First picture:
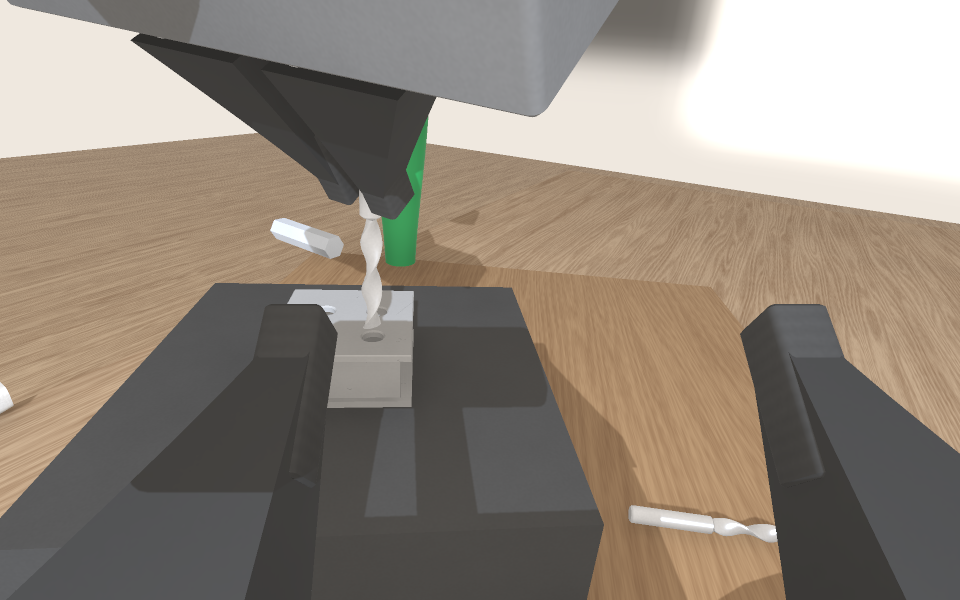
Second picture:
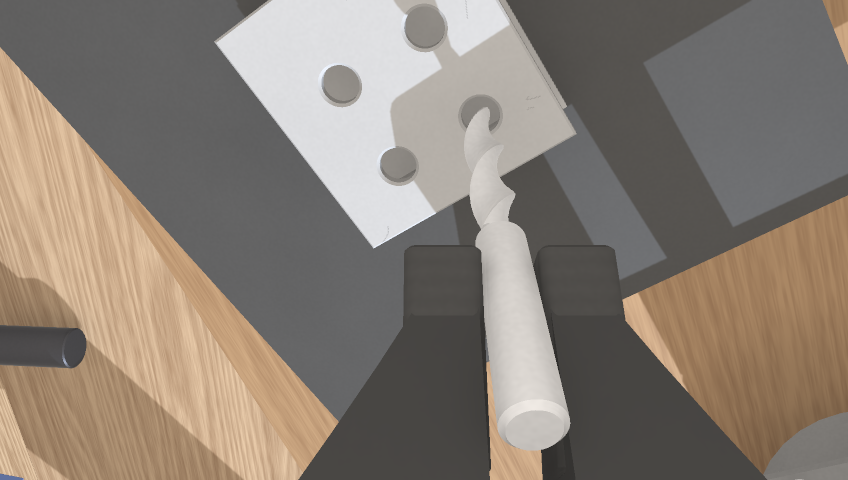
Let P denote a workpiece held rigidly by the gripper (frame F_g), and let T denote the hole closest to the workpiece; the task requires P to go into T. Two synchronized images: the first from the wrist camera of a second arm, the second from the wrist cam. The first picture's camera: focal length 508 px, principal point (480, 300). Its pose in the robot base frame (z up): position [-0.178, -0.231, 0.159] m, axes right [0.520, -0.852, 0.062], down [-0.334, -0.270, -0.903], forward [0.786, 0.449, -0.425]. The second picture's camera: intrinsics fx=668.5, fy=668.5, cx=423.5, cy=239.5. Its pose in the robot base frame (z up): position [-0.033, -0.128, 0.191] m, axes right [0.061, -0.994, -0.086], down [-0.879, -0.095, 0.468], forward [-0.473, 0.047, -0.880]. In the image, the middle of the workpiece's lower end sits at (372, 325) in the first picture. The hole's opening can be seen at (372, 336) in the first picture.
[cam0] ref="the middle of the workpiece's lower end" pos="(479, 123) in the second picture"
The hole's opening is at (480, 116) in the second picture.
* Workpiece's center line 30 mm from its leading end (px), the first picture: (371, 241)
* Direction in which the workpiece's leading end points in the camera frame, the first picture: [-0.10, 0.85, 0.52]
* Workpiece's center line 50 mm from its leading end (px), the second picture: (511, 299)
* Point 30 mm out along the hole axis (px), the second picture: (477, 181)
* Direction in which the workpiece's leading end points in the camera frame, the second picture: [0.00, -0.54, 0.84]
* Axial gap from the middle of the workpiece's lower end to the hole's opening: 4 mm
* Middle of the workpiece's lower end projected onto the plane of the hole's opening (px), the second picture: (479, 116)
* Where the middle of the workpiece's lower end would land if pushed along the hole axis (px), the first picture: (372, 335)

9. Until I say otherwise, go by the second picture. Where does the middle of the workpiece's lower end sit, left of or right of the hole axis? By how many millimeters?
0 mm

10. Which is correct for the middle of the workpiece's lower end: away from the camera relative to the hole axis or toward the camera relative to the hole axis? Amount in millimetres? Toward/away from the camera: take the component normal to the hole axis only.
0 mm

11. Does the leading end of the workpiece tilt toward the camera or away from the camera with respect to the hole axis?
Toward

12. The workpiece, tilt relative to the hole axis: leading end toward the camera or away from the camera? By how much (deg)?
Toward, 4°

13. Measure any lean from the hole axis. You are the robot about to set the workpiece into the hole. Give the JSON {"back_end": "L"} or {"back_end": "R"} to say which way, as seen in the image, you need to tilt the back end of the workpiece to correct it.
{"back_end": "L"}

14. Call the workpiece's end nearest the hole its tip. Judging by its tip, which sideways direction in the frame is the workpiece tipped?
Left
